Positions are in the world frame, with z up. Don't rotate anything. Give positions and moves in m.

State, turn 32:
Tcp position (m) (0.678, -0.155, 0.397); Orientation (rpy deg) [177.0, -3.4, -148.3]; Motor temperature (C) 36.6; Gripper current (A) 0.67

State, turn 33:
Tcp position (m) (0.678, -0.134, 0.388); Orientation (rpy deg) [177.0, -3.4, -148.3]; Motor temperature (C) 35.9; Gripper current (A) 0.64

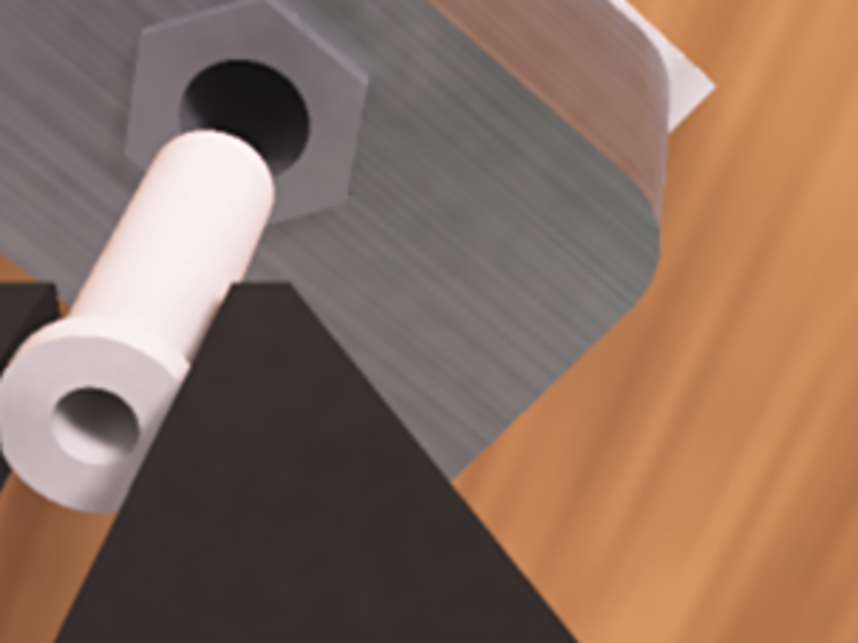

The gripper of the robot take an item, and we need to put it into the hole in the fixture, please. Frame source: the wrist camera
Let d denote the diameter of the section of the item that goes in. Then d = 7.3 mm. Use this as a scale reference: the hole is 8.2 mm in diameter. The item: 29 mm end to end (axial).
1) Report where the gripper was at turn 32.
(0.678, -0.155, 0.397)

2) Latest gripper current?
0.64 A

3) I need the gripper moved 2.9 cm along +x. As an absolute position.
(0.707, -0.134, 0.388)
